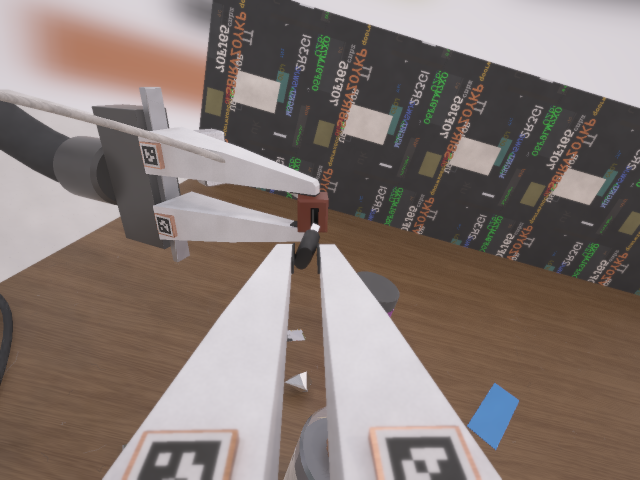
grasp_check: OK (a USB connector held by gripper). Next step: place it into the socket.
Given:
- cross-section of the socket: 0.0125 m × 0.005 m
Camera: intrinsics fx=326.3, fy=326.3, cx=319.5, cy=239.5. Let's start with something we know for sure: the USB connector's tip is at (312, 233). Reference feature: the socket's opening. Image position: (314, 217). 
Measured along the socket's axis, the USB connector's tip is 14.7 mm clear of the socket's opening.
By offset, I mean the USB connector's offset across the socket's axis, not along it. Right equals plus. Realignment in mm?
1 mm

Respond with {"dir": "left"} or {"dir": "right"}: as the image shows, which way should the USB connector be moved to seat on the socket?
{"dir": "right"}

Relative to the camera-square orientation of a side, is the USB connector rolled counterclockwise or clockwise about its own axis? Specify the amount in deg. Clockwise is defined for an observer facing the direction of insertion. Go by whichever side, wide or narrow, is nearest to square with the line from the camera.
Clockwise, 3°

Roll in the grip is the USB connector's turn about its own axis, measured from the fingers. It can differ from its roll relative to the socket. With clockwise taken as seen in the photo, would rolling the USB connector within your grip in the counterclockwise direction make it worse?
No

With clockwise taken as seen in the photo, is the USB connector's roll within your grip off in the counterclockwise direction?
No

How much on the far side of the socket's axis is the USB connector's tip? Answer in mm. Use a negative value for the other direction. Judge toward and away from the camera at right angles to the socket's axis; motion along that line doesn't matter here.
3

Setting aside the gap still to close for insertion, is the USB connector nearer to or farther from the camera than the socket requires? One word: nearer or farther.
farther

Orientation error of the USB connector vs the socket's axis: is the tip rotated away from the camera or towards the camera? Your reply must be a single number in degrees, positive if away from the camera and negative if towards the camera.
1

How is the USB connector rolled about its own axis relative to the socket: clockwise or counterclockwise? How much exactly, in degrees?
Clockwise, 21°

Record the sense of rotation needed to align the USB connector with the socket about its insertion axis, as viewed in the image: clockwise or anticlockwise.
anticlockwise

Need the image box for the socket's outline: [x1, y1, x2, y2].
[310, 207, 318, 226]

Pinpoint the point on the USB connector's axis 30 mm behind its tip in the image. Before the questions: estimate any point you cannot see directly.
(303, 258)

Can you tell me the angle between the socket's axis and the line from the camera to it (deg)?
23°

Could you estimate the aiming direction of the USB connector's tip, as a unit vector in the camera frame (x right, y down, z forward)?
[0.14, -0.43, 0.89]

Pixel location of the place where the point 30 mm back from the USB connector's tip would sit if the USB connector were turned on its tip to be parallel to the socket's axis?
(313, 259)

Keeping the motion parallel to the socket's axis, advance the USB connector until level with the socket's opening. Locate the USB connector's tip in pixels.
(312, 222)
